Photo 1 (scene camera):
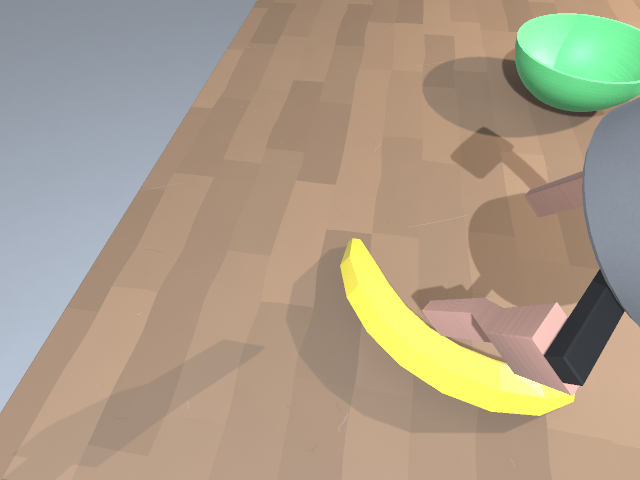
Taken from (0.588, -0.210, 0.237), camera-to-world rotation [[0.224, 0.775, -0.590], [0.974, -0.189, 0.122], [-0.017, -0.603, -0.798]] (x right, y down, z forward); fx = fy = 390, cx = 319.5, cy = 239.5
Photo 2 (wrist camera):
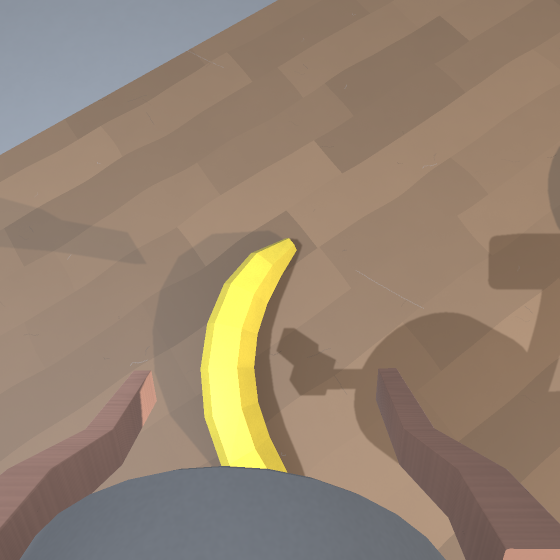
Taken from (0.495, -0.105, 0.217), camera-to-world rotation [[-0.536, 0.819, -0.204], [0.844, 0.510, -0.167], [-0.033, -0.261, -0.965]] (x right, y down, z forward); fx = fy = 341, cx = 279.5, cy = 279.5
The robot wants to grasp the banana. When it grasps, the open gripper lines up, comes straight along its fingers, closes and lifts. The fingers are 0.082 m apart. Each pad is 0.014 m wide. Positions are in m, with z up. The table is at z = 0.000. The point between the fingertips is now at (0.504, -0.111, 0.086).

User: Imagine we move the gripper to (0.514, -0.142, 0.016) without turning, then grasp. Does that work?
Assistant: Yes
